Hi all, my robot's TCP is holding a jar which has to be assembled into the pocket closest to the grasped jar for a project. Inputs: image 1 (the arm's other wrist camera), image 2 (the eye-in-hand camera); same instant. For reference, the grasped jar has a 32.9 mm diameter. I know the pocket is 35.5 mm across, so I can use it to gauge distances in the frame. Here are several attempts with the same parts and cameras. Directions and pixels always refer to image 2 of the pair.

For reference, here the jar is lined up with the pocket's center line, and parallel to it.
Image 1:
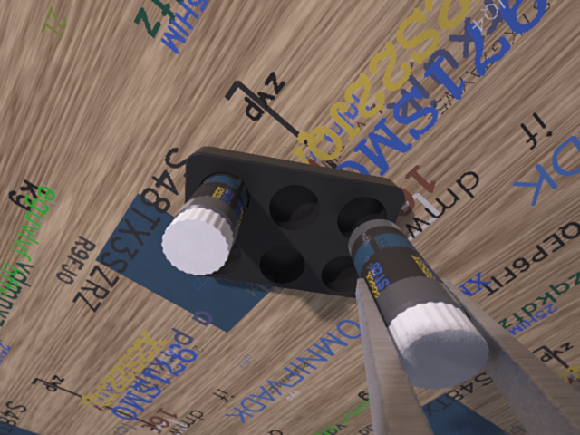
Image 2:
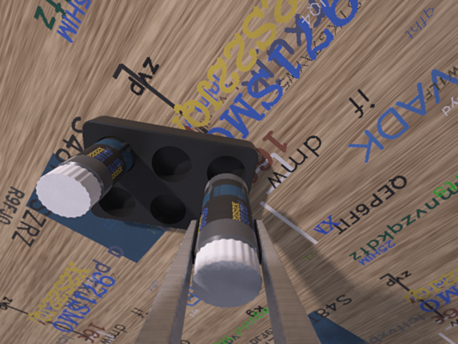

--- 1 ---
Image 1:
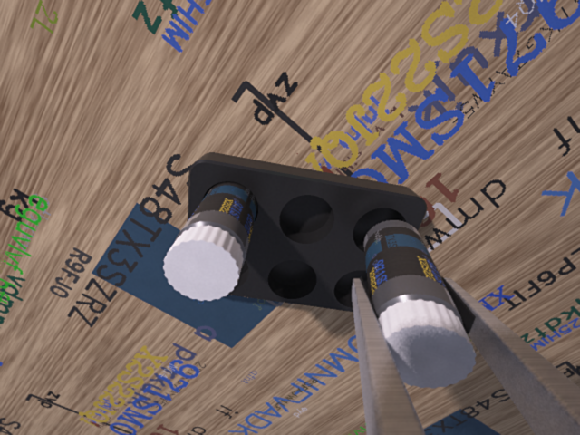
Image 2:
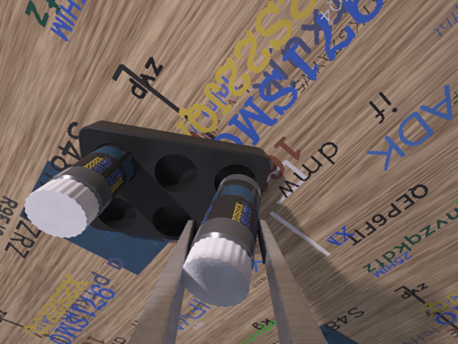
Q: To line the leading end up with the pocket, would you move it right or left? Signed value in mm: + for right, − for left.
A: -2.8
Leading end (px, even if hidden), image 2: (239,192)
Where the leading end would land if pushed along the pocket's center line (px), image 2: (238,183)
